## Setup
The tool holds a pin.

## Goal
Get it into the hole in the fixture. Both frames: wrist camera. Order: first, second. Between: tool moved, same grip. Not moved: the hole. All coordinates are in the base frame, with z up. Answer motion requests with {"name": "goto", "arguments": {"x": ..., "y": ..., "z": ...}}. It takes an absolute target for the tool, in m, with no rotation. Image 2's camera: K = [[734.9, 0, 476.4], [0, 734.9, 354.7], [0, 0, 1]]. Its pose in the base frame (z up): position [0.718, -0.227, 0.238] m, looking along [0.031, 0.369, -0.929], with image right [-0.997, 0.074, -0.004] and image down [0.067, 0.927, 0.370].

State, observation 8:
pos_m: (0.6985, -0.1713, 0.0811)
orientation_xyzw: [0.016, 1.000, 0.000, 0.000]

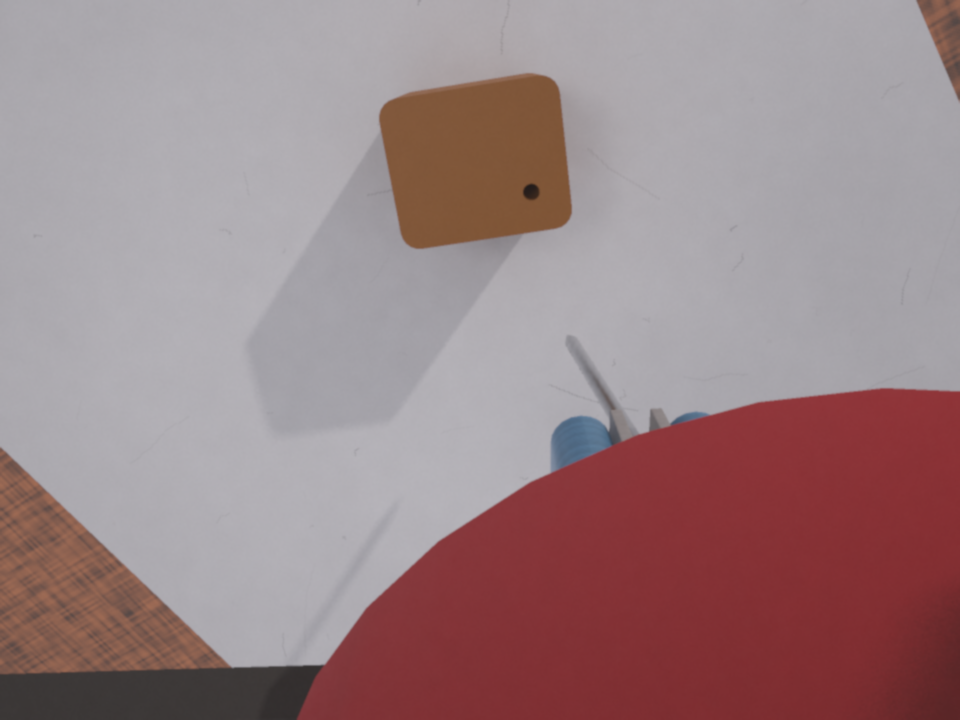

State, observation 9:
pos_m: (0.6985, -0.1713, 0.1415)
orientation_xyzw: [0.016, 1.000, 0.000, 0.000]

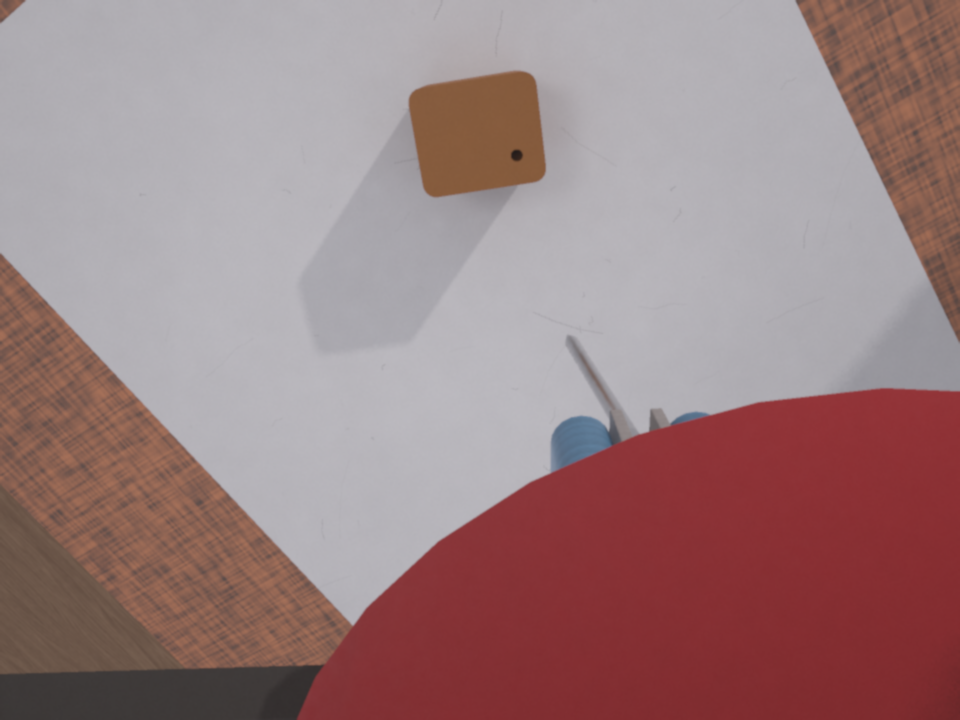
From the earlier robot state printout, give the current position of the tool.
(0.6985, -0.1713, 0.1415)

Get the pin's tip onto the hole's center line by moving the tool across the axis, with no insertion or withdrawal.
{"name": "goto", "arguments": {"x": 0.7046, "y": -0.2013, "z": 0.1415}}

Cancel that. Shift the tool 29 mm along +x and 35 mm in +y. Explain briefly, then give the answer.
Now at (0.6985, -0.1713, 0.1415)
Move by (0.0290, 0.0350, 0.0000)
x: 0.6985 + 0.0290 = 0.7275
y: -0.1713 + 0.0350 = -0.1363
z: 0.1415 + 0.0000 = 0.1415
Answer: {"name": "goto", "arguments": {"x": 0.7275, "y": -0.1363, "z": 0.1415}}
